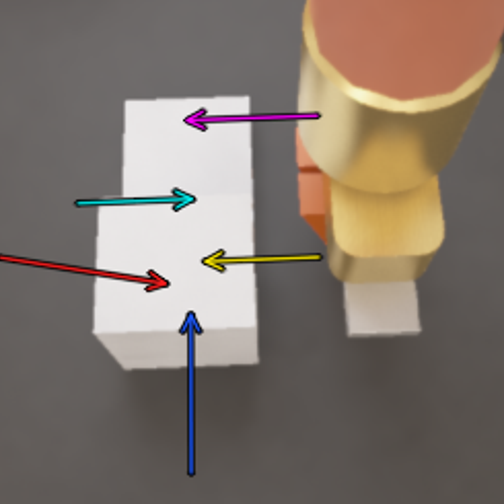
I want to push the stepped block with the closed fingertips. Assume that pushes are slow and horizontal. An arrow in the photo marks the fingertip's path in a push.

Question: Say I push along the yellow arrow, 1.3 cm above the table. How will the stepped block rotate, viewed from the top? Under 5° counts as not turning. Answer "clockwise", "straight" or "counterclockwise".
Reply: straight
